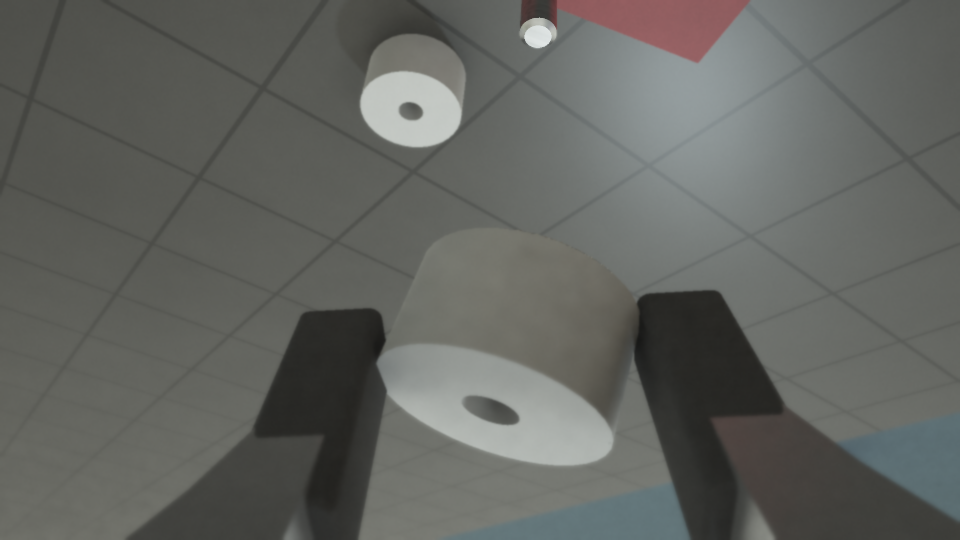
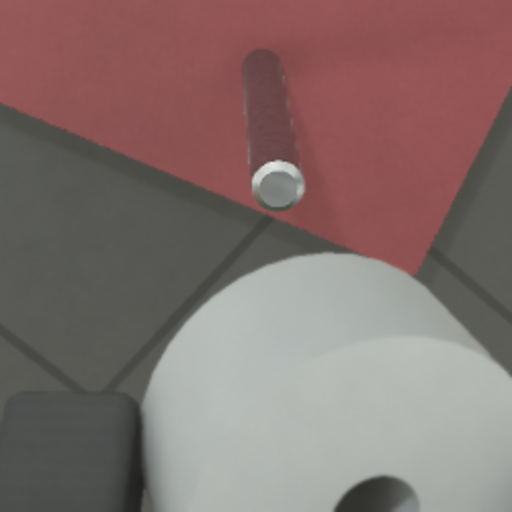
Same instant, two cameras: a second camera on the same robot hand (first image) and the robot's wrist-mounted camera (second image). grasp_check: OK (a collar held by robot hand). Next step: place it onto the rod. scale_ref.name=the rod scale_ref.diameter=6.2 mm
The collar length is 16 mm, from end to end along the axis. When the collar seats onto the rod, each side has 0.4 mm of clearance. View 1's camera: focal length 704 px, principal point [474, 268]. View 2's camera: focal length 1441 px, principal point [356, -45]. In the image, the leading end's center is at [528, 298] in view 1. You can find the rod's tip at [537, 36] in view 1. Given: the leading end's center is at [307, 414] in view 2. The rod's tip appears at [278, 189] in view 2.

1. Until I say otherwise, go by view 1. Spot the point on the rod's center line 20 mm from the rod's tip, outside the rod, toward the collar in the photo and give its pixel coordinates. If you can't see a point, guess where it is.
[534, 121]
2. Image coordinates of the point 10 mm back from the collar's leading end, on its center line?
[504, 367]
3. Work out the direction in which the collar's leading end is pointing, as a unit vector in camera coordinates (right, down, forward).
[0.31, -0.79, 0.52]
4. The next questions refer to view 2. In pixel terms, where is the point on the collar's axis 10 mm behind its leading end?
[348, 479]
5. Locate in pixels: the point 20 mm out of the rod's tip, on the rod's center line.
[287, 255]
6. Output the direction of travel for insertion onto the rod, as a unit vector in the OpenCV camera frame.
[-0.10, -0.19, 0.98]
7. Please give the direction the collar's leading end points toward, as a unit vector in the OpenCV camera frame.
[-0.34, -0.19, 0.92]
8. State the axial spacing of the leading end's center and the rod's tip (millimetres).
52
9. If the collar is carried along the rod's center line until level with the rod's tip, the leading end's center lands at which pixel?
[278, 193]
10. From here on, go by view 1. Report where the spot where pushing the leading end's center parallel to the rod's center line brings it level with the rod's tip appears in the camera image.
[538, 33]
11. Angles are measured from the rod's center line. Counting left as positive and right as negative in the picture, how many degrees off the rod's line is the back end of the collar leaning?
14°
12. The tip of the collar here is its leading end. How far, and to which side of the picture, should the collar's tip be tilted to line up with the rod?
14° to the left
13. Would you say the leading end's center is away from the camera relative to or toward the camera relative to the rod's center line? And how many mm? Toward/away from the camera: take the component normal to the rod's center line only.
1 mm toward
